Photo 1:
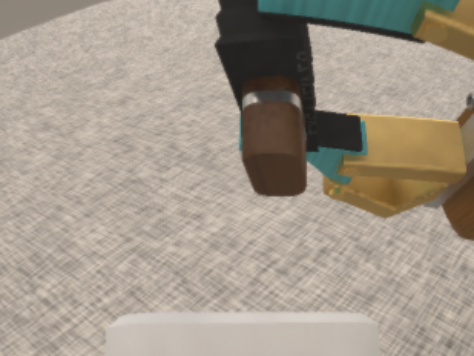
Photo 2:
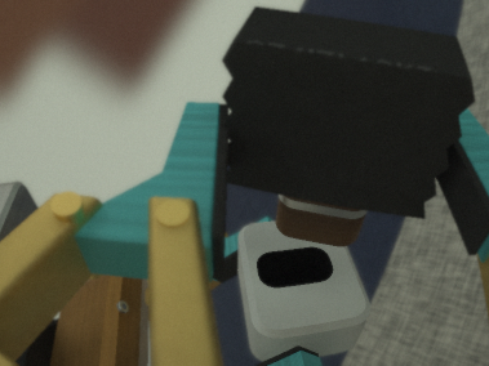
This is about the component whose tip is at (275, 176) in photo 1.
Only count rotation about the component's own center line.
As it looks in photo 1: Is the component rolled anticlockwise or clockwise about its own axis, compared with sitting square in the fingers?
Anticlockwise
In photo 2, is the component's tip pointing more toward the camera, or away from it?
Away
